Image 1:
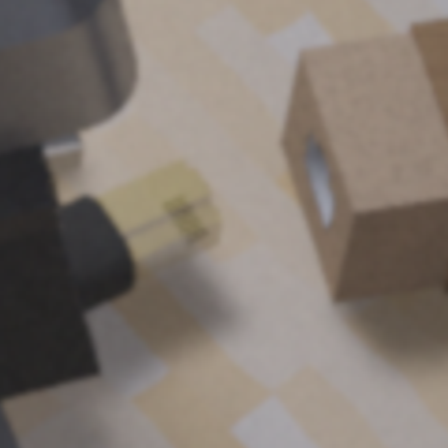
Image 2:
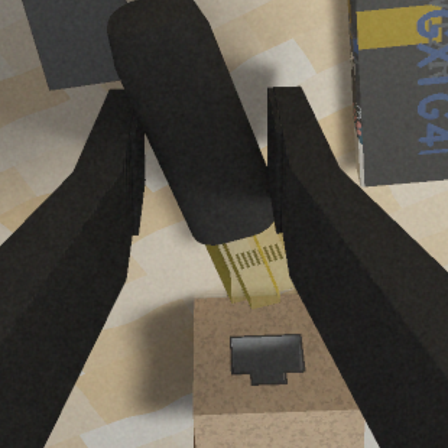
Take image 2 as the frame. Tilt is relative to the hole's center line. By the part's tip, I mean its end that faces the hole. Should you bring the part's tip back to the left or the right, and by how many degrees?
The left, 16°

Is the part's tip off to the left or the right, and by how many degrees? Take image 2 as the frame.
The right, 16°
